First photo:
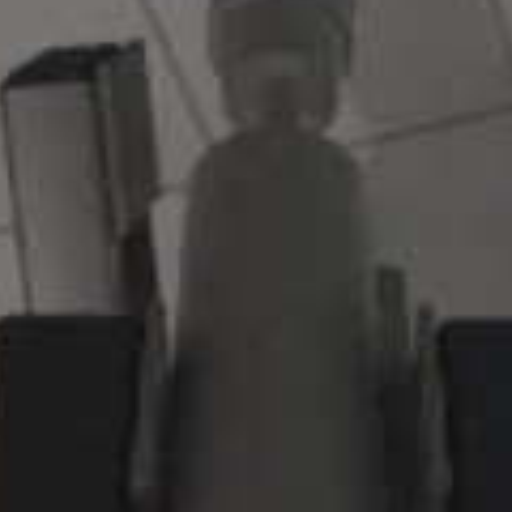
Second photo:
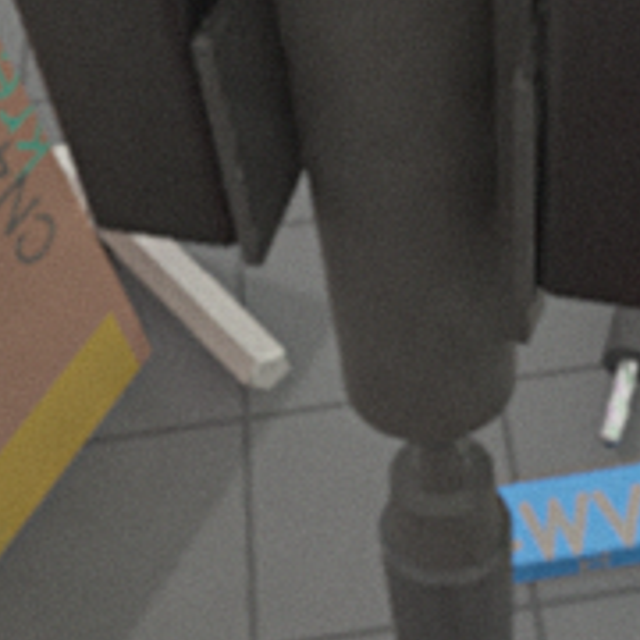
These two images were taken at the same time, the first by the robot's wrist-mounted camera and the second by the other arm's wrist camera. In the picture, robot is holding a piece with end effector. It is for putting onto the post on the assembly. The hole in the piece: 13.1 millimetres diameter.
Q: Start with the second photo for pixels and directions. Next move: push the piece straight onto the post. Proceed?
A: Yes. It's lined up and straight, so push it straight on.
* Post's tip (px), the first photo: x=280, y=139
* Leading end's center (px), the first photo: x=276, y=199
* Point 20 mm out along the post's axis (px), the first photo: x=279, y=273
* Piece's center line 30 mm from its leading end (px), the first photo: x=274, y=434
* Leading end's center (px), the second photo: x=430, y=375
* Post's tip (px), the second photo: x=438, y=434
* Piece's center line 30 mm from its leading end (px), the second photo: x=408, y=122
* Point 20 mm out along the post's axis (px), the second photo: x=427, y=297
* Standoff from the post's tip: 9.3 mm
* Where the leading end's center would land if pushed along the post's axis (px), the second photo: x=435, y=435
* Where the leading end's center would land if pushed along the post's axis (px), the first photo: x=277, y=140
